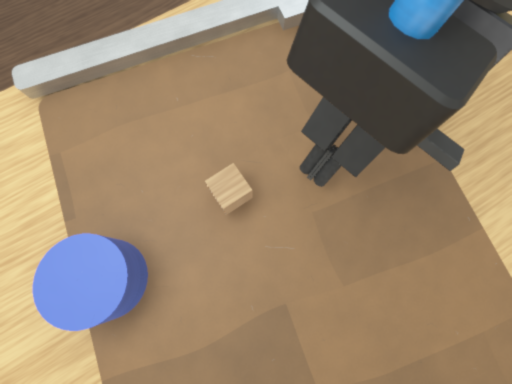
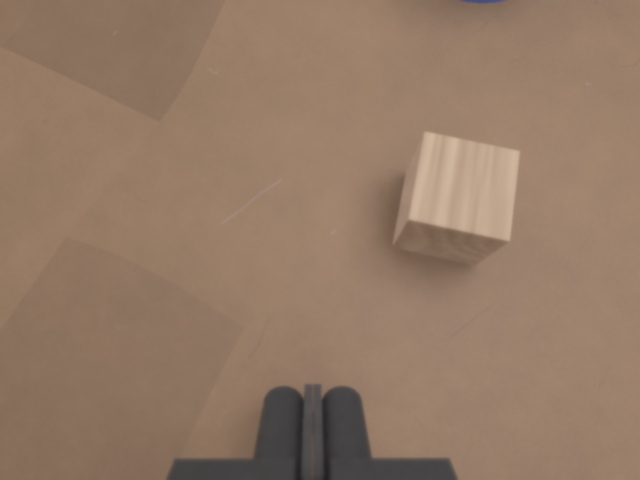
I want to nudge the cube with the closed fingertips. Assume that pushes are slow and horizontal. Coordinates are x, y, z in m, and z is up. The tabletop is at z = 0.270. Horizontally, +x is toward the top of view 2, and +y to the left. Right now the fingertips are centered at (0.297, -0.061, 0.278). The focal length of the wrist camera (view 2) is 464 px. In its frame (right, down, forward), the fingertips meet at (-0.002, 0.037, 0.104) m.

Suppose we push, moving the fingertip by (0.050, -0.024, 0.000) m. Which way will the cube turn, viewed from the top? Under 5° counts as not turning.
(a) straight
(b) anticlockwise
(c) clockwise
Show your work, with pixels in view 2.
The push goes from (312, 402) to (408, 196).
In view 2, it goes mostly up.
The center of mass is at (451, 202). Projected to the push's height, it's at (447, 207).
The push's line passes left of the center of mass.
Pushing up, left of the center of mass, turns it clockwise.
Answer: c

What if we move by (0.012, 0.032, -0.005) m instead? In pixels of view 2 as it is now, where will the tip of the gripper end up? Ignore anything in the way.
(182, 350)

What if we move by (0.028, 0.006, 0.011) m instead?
(285, 271)
